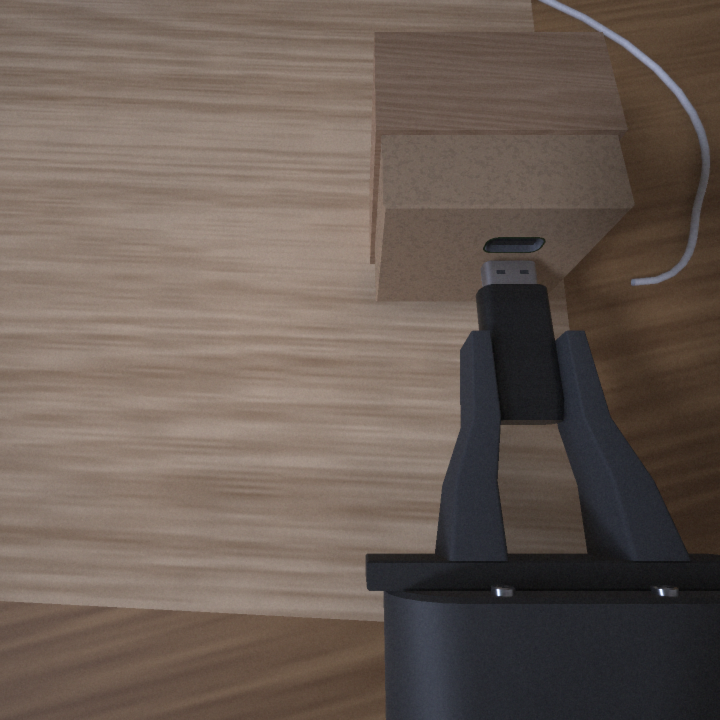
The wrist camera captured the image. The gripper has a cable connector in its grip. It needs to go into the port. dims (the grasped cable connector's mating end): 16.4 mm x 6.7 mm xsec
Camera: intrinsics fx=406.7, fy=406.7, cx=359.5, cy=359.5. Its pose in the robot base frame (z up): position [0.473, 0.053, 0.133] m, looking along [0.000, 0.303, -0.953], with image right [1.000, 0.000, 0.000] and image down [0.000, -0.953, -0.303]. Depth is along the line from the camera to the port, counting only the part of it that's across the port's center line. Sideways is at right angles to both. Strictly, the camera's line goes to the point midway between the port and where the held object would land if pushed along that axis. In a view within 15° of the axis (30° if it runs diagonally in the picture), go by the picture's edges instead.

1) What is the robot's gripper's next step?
Move the cable connector 2.6 mm right and 4.7 mm toward the camera. Then guide it straight in.
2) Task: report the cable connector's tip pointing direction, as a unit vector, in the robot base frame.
[0.00, 1.00, 0.00]
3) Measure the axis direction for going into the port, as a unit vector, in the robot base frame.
[0.00, 1.00, 0.00]
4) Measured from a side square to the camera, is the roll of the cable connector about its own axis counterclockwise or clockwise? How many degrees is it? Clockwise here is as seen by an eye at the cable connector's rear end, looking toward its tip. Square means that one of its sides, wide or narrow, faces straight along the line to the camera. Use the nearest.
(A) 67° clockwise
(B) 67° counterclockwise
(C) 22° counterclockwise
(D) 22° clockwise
D
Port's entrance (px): (513, 245)
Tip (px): (507, 265)
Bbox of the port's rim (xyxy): [485, 238, 543, 251]
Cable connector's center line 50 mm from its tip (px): (526, 421)
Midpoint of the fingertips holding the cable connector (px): (518, 341)
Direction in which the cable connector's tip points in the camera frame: [0.00, -0.95, 0.30]
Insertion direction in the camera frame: [0.00, -0.95, 0.30]
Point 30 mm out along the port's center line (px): (525, 335)
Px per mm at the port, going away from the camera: 1.7
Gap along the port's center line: 4.0 mm
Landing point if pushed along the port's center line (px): (506, 254)
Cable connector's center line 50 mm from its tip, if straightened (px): (526, 421)
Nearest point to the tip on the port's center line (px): (515, 256)
